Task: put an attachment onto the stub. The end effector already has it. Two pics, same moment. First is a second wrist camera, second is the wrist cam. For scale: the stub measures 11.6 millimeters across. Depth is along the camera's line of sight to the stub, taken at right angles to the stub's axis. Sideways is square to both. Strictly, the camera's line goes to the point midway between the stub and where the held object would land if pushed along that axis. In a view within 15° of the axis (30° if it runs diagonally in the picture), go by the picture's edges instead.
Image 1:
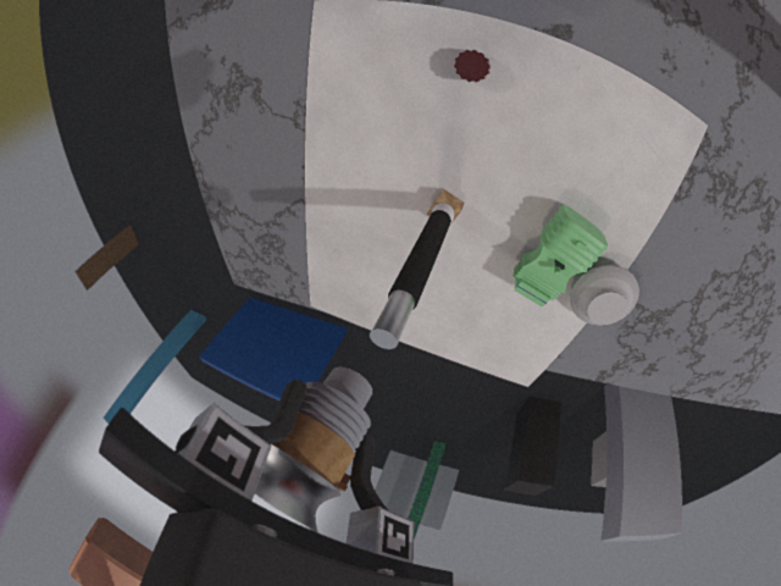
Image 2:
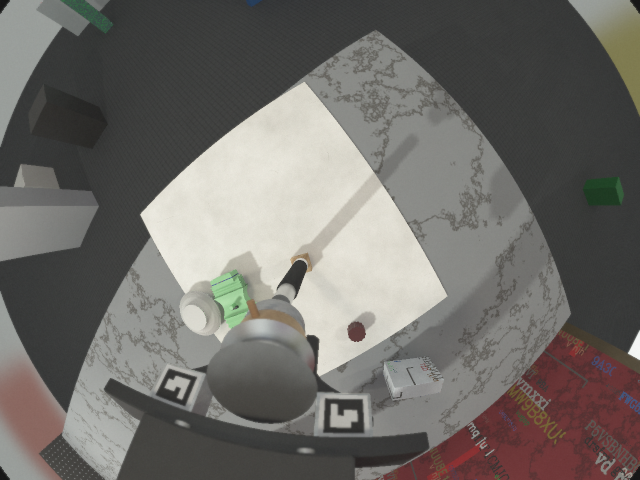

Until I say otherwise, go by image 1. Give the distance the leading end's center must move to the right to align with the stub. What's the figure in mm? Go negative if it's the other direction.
3.3
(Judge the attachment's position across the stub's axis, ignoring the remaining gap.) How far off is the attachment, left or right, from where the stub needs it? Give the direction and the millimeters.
3.3 mm left
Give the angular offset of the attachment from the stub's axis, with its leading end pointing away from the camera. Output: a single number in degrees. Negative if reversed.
2.9
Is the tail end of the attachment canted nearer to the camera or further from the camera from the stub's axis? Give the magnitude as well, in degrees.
2.9° nearer
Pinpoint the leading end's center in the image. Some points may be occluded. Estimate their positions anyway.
[352, 382]
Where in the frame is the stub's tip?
[383, 339]
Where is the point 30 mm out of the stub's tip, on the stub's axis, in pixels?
[352, 403]
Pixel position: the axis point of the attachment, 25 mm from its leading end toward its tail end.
[315, 438]
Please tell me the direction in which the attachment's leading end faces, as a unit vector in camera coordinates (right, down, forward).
[0.40, -0.57, 0.72]
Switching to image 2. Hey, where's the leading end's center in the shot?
[276, 316]
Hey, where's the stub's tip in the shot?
[280, 304]
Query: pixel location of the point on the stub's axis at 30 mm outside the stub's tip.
[268, 327]
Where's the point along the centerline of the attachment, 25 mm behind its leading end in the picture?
[270, 343]
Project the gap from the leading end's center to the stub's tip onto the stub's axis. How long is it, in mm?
22.4 mm
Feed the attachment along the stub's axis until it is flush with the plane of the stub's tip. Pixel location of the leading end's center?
[284, 300]
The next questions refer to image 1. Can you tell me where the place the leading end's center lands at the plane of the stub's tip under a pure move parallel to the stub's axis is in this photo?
[375, 336]
